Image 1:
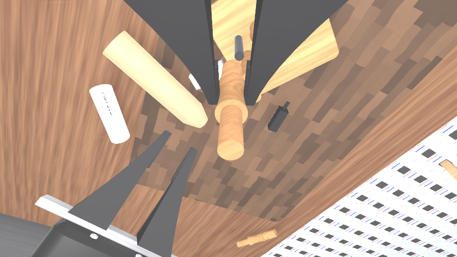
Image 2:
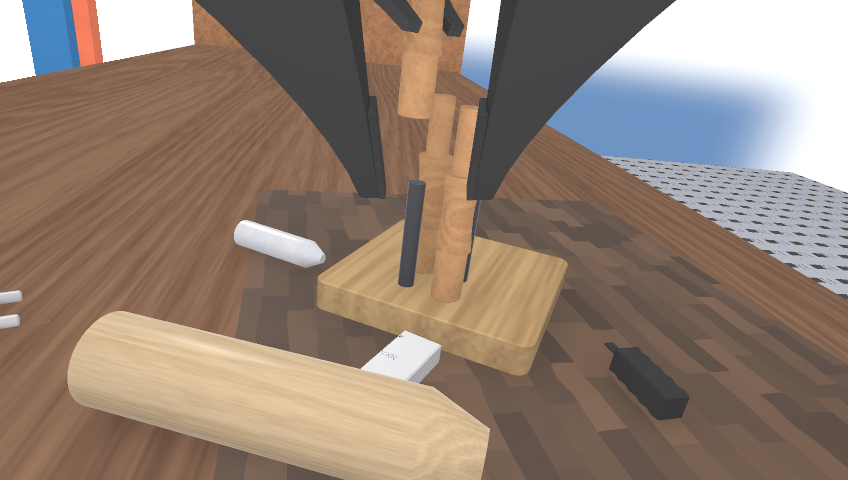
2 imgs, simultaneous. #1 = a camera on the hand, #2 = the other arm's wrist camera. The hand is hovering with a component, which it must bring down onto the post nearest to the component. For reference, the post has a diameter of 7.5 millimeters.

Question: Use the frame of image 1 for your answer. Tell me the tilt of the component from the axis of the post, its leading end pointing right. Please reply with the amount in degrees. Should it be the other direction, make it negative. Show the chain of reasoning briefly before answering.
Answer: Leading end at (232, 69)
50 mm back along its center line: (231, 106)
If it were straight, that would be at (231, 106)
The difference has a component of 0.0 px left
At about 1.97 px/mm, that's 0.0 / 1.97 = 0.0 mm
Its rear end leans asin(0.0 / 50) = 0° that way
So: 0

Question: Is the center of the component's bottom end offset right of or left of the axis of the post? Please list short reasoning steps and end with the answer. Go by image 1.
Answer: Leading end at (232, 69), post at (239, 56)
Gap along the axis ≈ 28.1 mm
Pushed straight on, it lands at (232, 56)
Its miss has a component of 6.8 px left
Scale that way ≈ 1.28 px/mm
Offset = 6.8 / 1.28 = 5.3 mm
So: Left

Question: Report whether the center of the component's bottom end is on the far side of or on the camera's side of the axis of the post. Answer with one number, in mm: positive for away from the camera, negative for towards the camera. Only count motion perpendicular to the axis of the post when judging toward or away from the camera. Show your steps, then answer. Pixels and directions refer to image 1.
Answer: Image 1: leading end at (232, 69), post at (239, 56)
Image 2: leading end at (414, 115), post at (417, 182)
Let g be the gap along the axis, d the offset away from image 1's camera, and s the offset to the right in image 1
s ≈ -5.3 mm
In image 1 it looks 8.4 mm out along the axis: 0.32 g + 0.95 d + 0.04 s = 8.4
In image 2 it looks 26.0 mm out along the axis: 0.96 g - 0.22 d + 0.18 s = 26.0
Solving: g = 28.0 mm, d = -0.4 mm
So: -0.4

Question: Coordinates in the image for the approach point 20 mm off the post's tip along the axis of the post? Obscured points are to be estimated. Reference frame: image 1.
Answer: (239, 65)

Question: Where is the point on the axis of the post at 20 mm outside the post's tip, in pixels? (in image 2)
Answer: (422, 135)

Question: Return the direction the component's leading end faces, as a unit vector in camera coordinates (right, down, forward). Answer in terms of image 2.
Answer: [-0.11, 0.91, 0.41]

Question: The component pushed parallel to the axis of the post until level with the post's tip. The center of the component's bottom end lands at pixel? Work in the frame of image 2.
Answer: (407, 183)
